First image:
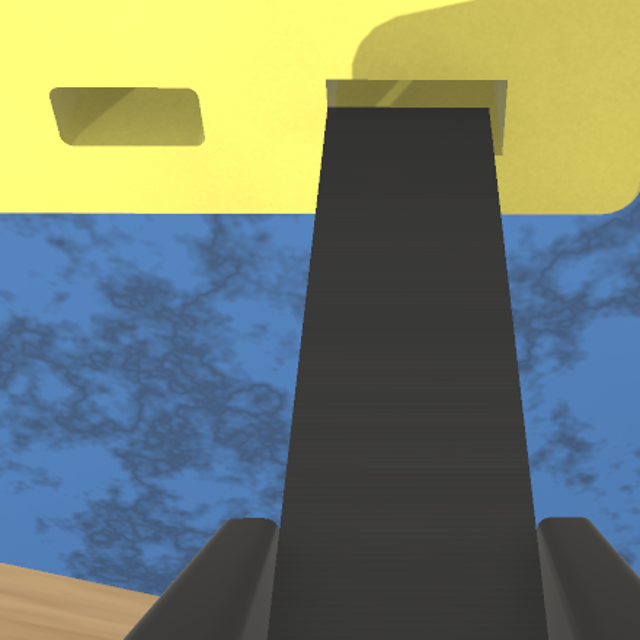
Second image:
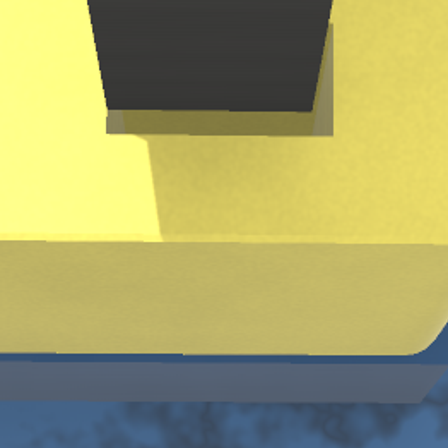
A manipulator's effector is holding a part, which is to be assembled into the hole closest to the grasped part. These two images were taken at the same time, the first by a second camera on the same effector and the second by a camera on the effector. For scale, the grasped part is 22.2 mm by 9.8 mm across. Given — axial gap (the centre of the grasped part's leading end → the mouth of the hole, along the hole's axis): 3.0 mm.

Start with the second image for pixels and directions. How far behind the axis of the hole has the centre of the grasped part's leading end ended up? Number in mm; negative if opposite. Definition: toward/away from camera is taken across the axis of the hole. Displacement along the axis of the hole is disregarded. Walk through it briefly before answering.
The second image: tip at [209, 69], hole at [220, 78]
The first image: tip at [408, 133], hole at [416, 118]
Let g be the gap along the axis, d the offset away from the second image's camera, and s the offset to the right in the second image
s ≈ -1.2 mm
In the second image it looks 0.8 mm out along the axis: 0.45 g + 0.89 d + 0.01 s = 0.8
In the first image it looks 2.1 mm out along the axis: 0.56 g - 0.83 d + 0.01 s = 2.1
Solving: g = 2.9 mm, d = -0.6 mm
Final answer: -0.6

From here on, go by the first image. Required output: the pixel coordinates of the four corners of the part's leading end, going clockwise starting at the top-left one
[333, 108], [483, 108], [480, 157], [335, 157]

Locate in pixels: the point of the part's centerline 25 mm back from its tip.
[408, 251]

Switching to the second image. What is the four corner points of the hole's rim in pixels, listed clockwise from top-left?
[106, 19], [333, 22], [333, 136], [106, 134]

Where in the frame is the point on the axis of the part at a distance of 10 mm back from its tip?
[209, 19]

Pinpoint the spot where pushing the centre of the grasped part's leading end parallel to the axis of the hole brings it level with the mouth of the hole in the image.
[209, 83]

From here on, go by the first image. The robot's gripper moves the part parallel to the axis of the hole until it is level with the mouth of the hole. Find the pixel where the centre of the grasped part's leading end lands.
[408, 121]
